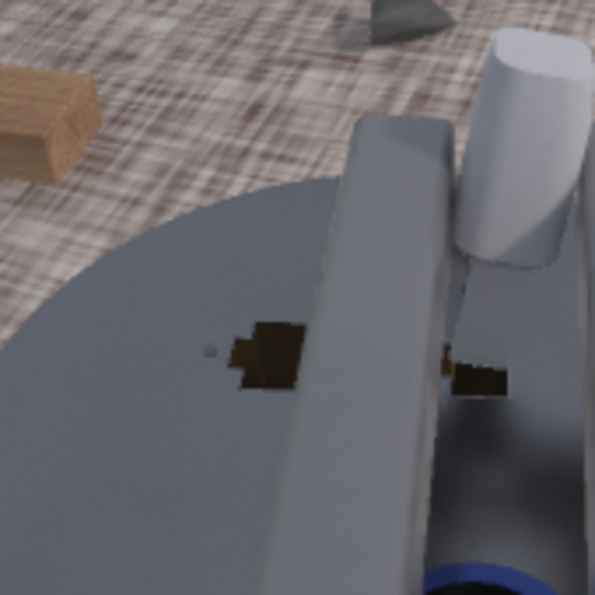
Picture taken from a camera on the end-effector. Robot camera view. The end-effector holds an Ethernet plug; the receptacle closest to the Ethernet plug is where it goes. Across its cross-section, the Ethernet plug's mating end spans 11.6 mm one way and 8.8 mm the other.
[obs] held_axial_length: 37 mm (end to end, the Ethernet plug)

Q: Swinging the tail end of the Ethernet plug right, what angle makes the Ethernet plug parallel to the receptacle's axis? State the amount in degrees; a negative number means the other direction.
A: -11
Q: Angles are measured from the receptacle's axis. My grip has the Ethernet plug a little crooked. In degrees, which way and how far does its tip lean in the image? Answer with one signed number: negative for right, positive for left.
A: 11°
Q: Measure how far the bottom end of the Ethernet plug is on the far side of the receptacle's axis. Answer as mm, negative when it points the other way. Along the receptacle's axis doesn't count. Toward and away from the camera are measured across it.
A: -3.6
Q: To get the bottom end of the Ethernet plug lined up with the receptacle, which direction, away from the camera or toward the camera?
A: away
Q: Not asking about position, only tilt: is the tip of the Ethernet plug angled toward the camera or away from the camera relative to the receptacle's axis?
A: toward
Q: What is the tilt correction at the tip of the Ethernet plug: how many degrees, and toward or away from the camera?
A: 11° away from the camera
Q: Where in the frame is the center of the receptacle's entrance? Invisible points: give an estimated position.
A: (480, 361)
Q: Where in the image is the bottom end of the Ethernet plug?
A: (478, 339)
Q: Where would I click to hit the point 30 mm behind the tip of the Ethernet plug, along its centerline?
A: (531, 113)
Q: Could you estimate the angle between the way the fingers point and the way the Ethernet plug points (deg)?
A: 102°
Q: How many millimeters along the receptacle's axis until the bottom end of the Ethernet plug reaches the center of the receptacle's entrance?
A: 7.8 mm
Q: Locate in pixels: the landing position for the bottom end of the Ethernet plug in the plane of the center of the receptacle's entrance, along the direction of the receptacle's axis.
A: (478, 382)
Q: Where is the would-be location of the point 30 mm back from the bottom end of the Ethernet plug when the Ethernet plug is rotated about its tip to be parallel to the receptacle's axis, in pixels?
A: (478, 136)
